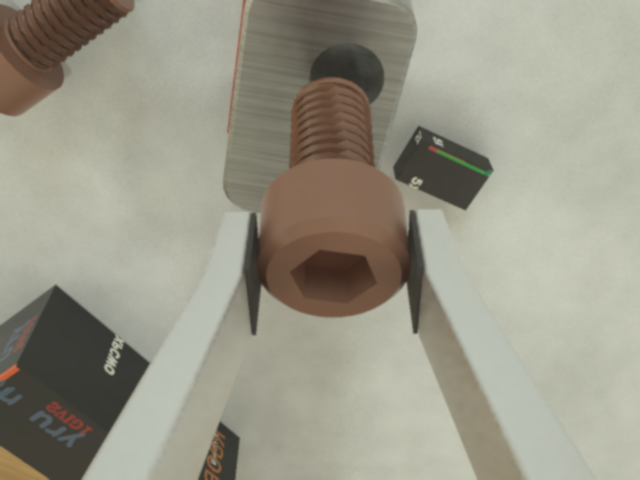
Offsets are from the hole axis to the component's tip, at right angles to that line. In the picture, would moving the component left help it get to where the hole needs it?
No
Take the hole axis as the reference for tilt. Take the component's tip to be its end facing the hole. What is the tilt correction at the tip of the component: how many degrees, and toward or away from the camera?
10° away from the camera
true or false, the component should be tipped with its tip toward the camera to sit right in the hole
false
